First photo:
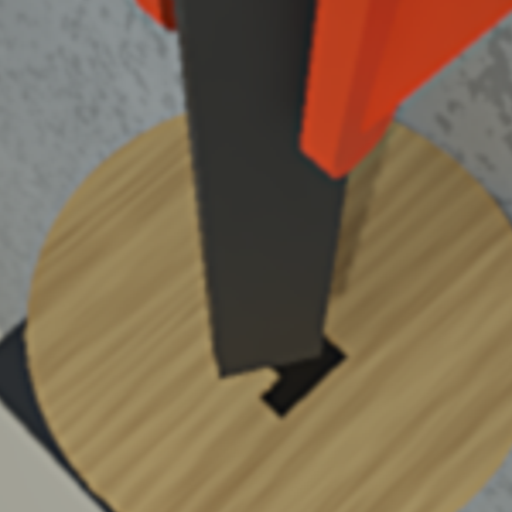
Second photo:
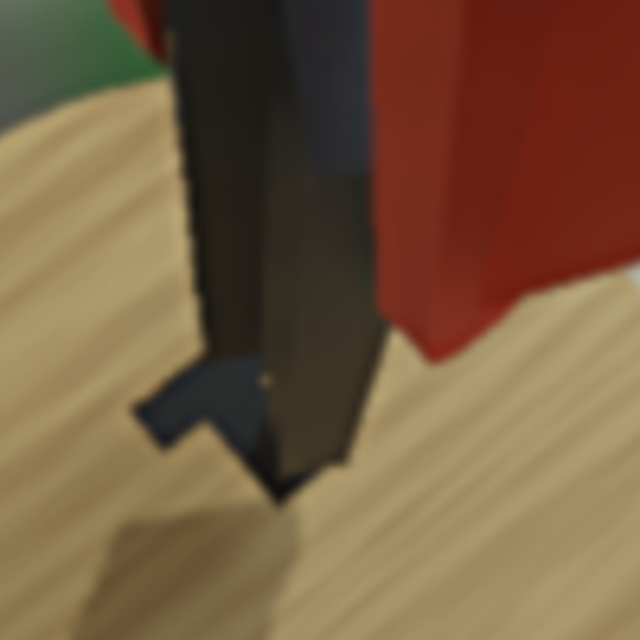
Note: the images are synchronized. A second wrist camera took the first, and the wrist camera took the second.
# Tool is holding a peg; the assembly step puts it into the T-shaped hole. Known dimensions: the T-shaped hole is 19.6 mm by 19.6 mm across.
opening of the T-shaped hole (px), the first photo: [281, 353]
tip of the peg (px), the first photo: [256, 322]
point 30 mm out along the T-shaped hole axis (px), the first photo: [293, 287]
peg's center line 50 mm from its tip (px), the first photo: [256, 145]
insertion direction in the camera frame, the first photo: [0.01, 0.32, 0.95]
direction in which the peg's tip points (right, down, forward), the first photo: [0.05, 0.38, 0.92]
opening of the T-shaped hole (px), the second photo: [249, 420]
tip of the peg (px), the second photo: [298, 382]
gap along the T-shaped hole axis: 15.6 mm
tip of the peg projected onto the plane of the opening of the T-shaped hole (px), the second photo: [299, 423]
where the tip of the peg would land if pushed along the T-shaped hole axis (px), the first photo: [253, 354]
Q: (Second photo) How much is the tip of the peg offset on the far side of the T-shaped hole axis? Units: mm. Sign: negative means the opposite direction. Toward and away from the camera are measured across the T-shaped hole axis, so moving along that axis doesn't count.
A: -0.7
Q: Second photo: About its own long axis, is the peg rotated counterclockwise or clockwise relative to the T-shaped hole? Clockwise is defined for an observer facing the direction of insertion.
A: clockwise
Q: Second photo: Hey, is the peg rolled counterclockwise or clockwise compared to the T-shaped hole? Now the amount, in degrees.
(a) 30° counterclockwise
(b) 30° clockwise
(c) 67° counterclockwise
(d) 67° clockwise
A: b
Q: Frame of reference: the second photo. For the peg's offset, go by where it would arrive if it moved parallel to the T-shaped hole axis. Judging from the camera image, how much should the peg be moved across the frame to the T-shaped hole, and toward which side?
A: 5.5 mm toward the left
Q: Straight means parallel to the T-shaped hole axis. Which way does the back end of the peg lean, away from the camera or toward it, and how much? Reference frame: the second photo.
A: Toward the camera, 4 degrees.
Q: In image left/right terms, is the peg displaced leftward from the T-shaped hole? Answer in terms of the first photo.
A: Yes
